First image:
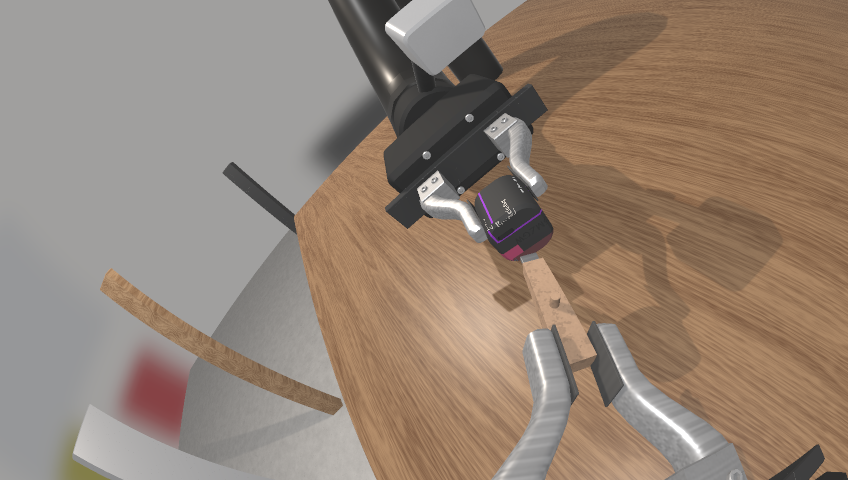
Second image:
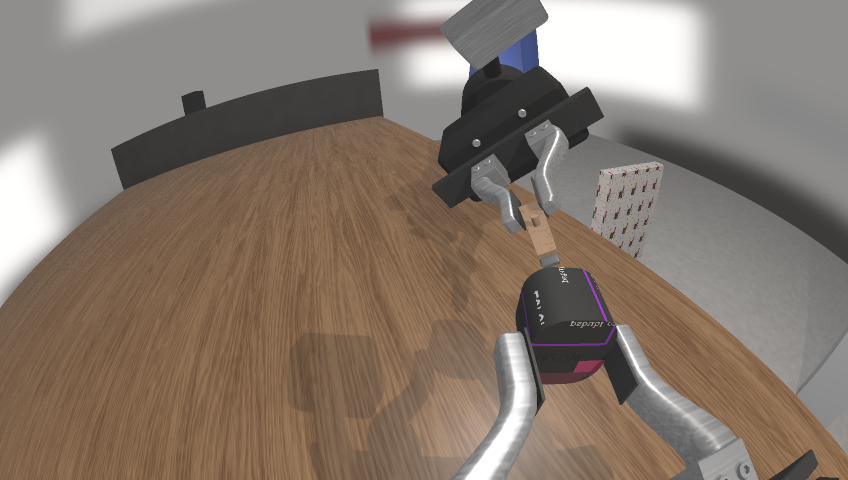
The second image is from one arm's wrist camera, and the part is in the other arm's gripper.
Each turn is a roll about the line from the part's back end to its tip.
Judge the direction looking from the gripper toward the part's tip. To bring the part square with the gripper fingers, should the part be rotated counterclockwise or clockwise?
Clockwise
